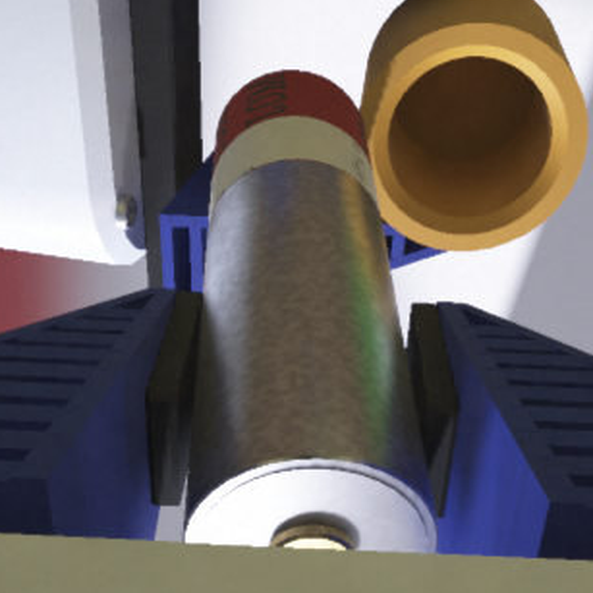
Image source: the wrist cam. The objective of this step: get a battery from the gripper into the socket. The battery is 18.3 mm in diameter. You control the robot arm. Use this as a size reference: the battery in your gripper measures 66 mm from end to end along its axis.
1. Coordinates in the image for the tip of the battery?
(290, 143)

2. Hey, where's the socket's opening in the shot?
(469, 145)

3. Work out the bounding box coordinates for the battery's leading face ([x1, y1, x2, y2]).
[215, 68, 365, 211]

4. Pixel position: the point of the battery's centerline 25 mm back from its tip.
(296, 253)

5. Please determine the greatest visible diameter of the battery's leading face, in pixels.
150

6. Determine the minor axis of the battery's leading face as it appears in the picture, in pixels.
142

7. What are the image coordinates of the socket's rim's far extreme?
(456, 222)

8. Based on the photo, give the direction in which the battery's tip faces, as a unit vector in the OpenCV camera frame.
[-0.03, -0.68, 0.73]

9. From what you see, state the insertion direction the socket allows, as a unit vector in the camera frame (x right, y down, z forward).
[0.10, -0.61, 0.78]

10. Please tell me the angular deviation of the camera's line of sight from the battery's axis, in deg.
25

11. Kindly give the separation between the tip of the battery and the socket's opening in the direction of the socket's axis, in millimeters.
1.5

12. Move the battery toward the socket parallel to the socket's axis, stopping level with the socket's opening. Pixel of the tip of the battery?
(292, 139)

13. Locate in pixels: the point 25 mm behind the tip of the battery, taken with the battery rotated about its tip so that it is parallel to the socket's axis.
(263, 231)

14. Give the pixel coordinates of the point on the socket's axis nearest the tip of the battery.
(469, 150)

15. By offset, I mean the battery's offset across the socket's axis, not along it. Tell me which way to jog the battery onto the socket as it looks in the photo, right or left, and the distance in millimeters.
Right, 21.5 millimeters

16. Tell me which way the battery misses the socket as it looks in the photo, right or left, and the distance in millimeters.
Left, 21.5 millimeters

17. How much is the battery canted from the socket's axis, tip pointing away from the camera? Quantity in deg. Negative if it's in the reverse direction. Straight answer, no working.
-5

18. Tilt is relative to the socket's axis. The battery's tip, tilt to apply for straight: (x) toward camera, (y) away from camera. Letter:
y

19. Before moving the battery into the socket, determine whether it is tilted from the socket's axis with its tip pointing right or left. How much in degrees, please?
8° left

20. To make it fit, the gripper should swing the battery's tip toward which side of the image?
Right

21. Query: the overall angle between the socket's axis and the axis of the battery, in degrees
9
